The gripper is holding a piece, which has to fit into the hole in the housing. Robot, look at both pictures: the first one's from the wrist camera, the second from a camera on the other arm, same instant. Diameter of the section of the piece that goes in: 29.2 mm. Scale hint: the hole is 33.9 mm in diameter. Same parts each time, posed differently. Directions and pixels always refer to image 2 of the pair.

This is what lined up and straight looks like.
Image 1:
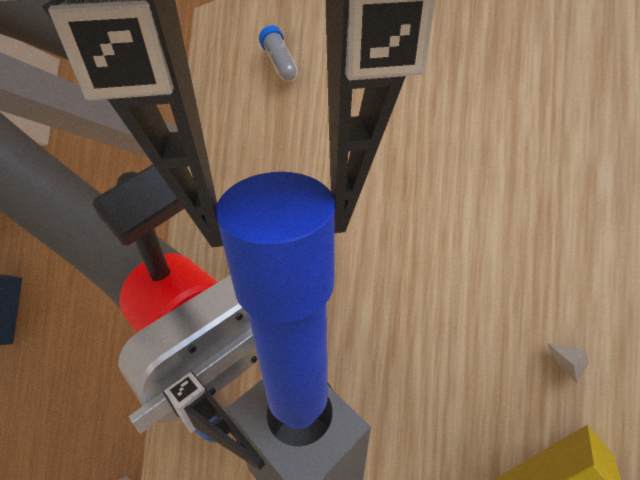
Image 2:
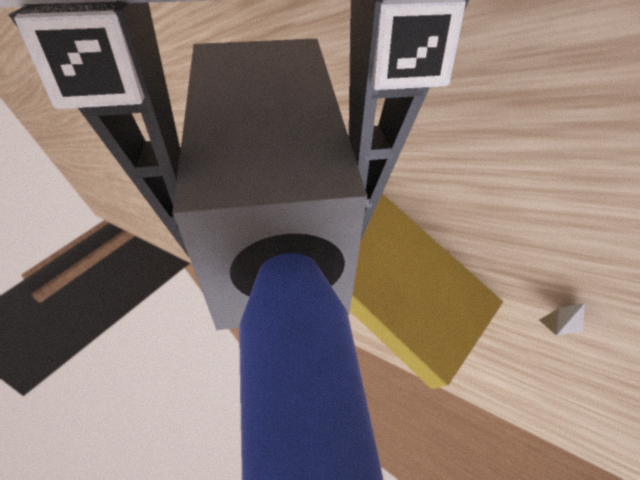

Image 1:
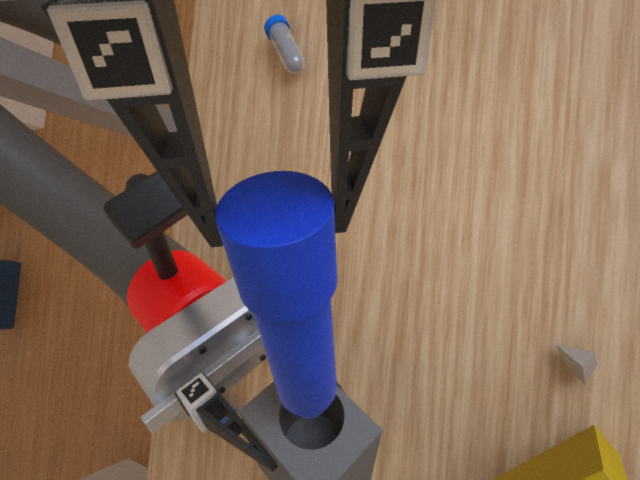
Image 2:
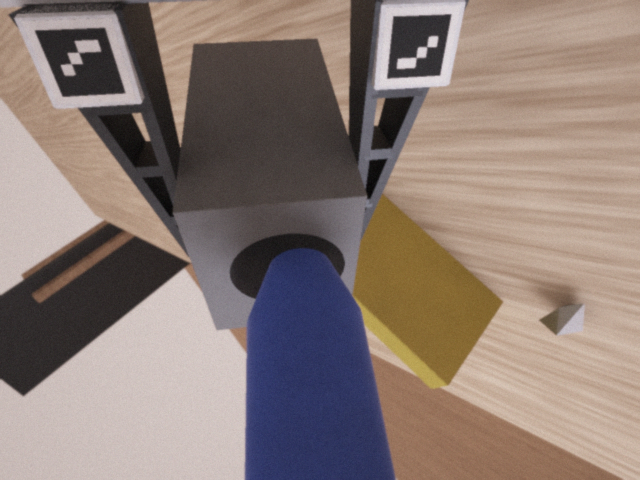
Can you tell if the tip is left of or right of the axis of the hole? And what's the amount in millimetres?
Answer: right, 3 mm

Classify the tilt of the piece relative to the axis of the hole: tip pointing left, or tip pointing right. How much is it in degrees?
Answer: right, 2°

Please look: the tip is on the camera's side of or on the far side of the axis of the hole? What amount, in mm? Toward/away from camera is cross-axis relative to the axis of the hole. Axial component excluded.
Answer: camera's side, 5 mm
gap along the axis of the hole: 3 mm

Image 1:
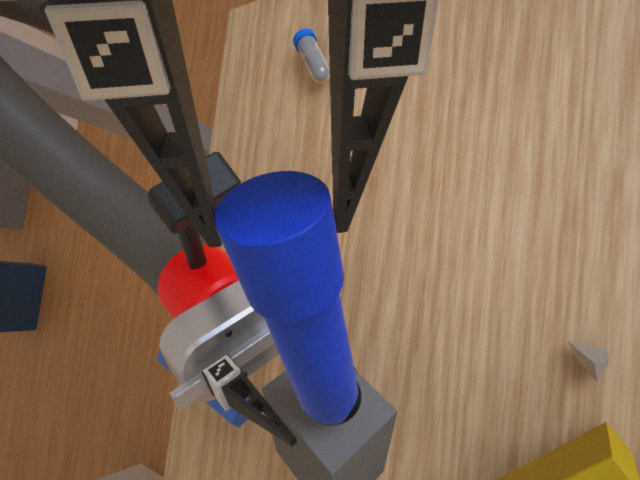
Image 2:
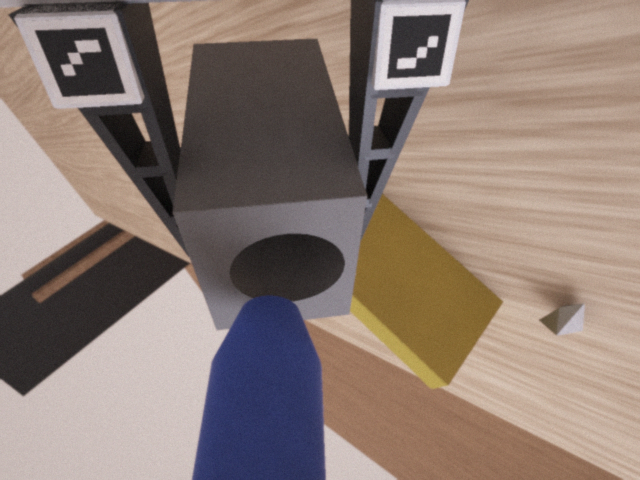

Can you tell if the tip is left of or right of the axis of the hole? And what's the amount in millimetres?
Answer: left, 6 mm

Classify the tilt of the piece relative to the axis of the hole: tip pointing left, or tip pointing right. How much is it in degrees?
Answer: right, 6°

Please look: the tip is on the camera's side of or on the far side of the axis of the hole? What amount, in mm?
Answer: far side, 9 mm
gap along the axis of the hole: 8 mm
